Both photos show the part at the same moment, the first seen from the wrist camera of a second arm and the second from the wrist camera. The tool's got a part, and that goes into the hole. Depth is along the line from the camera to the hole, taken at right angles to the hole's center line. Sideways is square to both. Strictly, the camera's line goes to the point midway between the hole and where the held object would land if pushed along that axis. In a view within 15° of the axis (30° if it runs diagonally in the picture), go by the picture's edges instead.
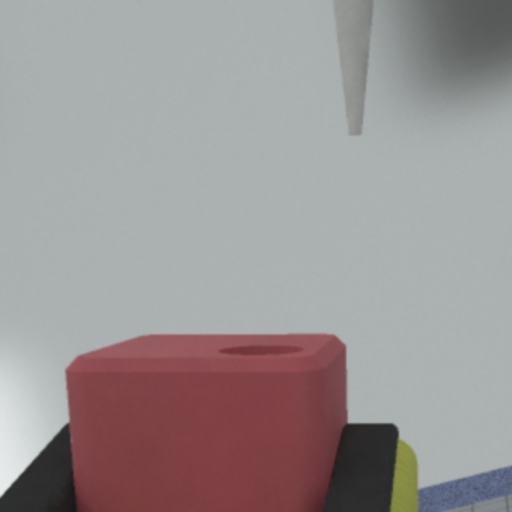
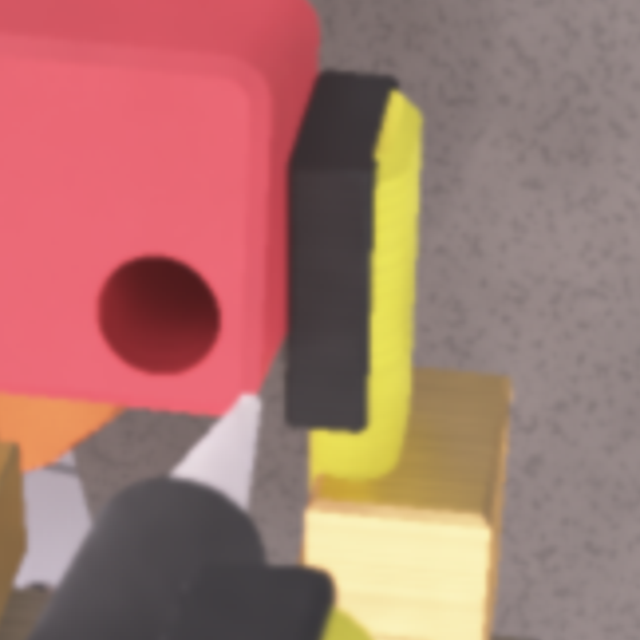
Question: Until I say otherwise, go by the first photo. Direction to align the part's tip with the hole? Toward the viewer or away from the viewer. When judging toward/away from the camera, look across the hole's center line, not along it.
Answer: Toward
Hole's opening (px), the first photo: [261, 350]
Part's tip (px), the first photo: [355, 134]
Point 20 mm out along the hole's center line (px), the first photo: [256, 203]
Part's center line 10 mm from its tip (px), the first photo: [354, 56]
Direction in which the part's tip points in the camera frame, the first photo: [0.01, 0.97, 0.22]
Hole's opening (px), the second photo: [158, 316]
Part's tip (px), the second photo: [250, 403]
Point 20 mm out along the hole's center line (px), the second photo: [114, 385]
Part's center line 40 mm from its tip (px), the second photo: [158, 599]
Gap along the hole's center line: 29.2 mm
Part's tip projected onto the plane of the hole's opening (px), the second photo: [299, 300]
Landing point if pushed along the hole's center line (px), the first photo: [358, 347]

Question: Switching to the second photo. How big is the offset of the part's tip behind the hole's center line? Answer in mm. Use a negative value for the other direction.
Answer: -8.5

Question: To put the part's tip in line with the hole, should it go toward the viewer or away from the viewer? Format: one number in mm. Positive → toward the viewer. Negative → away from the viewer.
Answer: -8.5
